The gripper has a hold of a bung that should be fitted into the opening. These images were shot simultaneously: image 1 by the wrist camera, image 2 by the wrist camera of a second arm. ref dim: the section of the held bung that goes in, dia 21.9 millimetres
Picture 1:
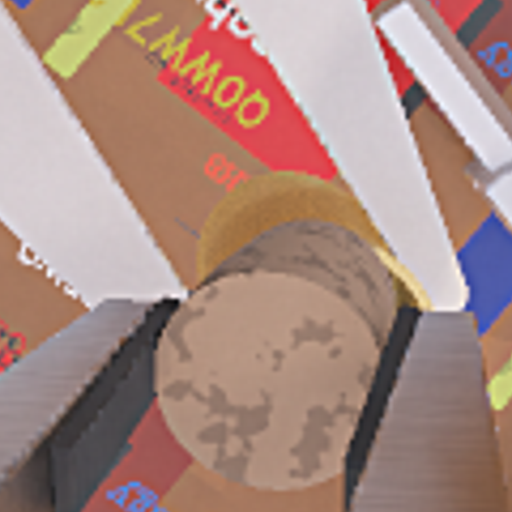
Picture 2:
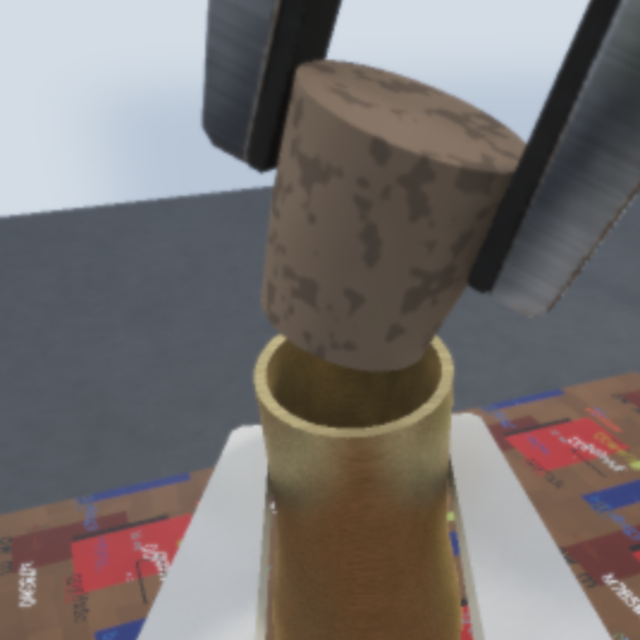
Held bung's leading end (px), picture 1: [312, 298]
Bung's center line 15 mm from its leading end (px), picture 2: [390, 192]

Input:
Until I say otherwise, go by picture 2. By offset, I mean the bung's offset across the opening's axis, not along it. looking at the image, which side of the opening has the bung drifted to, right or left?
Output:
left

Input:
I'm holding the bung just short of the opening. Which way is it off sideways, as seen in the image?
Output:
Left.
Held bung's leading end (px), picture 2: [345, 318]

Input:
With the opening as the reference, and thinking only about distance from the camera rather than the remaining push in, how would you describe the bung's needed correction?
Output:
Further from the camera

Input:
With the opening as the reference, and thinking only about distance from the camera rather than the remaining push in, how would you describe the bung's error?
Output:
Closer to the camera than the target

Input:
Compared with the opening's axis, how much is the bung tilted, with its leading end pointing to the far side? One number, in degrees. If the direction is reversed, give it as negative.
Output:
-4

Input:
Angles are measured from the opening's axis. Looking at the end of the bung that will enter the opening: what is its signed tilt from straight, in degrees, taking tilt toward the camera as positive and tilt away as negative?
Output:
4°
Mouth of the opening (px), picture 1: [336, 346]
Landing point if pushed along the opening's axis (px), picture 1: [303, 284]
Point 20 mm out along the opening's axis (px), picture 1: [352, 373]
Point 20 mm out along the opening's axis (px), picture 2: [346, 228]
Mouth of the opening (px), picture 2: [354, 368]

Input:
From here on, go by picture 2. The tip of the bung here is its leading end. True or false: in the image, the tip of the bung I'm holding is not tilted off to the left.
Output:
False

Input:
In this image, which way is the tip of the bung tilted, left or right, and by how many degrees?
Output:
Left, 20 degrees
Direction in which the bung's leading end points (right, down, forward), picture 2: [-0.33, 0.77, 0.55]
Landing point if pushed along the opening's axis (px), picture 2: [351, 413]
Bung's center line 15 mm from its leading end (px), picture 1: [285, 350]

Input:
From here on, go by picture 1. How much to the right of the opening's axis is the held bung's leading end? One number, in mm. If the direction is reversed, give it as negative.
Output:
-4

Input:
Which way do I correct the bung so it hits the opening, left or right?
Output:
right

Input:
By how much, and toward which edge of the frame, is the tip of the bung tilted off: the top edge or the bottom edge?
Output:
14° toward the top edge

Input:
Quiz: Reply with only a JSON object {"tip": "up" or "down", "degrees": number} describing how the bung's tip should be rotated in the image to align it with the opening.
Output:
{"tip": "down", "degrees": 14}
